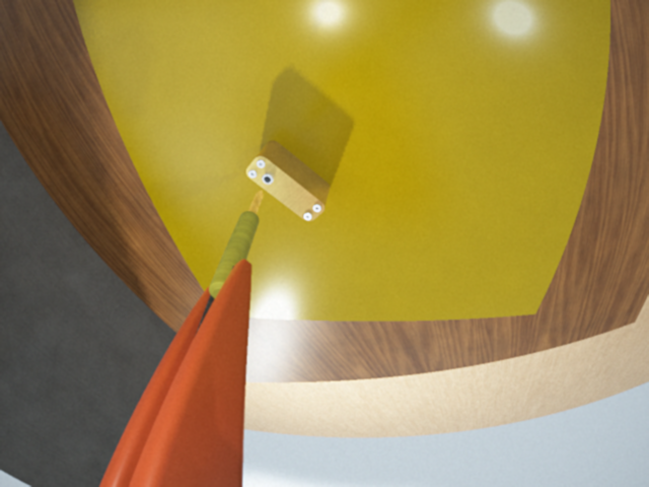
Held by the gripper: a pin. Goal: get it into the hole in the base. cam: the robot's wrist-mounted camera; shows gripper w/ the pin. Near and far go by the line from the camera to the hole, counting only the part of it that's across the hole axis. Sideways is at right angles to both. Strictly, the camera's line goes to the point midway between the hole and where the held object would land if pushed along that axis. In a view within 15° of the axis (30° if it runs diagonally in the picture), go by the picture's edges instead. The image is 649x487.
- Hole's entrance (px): [267, 179]
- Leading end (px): [261, 190]
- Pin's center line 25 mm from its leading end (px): [253, 208]
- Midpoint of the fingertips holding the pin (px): [228, 275]
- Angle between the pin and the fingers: 0°
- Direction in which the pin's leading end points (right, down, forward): [0.00, -0.56, 0.83]
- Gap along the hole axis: 15.9 mm
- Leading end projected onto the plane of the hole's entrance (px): [268, 178]
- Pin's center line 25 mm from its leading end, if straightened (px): [248, 213]

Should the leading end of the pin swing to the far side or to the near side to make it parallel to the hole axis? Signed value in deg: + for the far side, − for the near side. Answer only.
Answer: -11

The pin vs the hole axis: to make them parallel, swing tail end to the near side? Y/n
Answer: No

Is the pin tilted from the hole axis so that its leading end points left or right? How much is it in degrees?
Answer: Left, 3°

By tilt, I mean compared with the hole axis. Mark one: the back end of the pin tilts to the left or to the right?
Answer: right

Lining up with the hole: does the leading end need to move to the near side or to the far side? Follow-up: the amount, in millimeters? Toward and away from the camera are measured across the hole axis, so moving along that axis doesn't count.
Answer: Far side, 1.5 mm
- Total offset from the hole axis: 1.5 mm
